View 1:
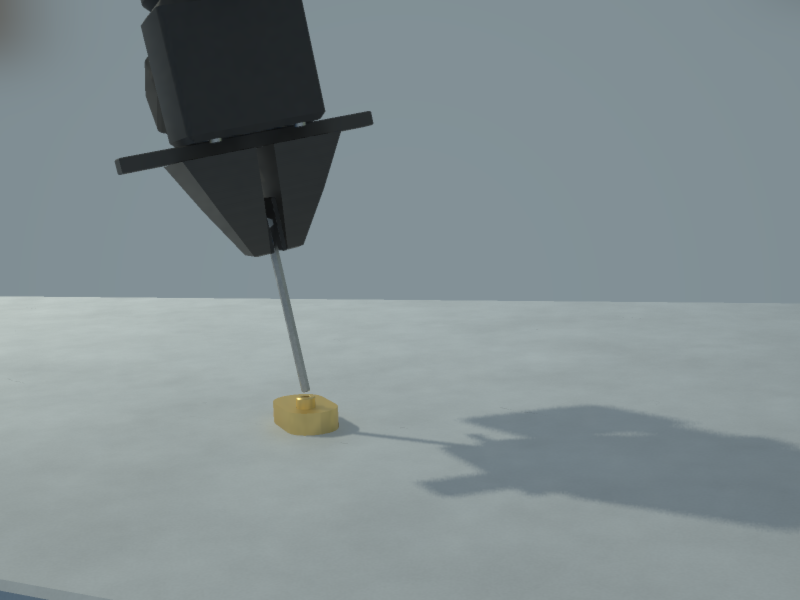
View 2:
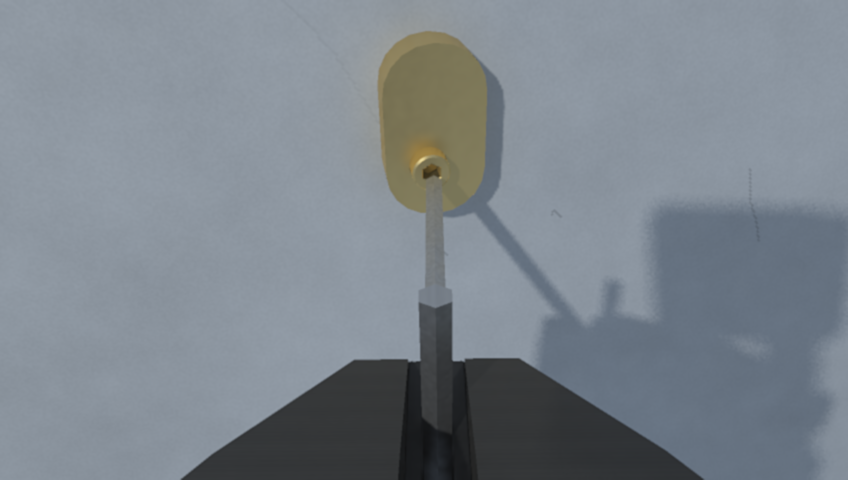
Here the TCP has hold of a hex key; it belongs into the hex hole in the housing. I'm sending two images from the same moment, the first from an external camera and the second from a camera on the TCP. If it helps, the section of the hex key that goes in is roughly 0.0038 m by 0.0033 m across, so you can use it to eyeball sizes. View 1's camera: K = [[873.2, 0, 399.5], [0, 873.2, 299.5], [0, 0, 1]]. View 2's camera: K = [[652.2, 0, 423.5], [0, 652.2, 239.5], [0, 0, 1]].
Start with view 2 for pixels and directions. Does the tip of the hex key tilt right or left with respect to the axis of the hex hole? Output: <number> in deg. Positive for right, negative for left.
9.5
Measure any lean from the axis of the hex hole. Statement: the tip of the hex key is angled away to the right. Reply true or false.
true
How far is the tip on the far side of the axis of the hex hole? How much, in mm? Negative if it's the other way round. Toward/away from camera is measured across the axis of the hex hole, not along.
0.9
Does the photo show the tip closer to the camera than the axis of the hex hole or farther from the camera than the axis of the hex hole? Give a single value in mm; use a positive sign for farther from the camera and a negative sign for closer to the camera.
0.9
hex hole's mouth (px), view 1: (305, 396)
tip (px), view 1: (306, 391)
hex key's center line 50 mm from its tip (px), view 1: (279, 276)
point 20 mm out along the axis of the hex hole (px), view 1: (303, 350)
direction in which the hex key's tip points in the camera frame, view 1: [0.20, 0.96, 0.18]
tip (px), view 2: (433, 183)
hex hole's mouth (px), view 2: (431, 173)
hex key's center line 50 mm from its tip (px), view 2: (436, 338)
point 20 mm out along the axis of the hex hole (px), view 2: (450, 220)
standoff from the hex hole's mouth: 2.5 mm
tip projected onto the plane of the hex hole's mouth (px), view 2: (431, 177)
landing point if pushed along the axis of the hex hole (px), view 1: (306, 396)
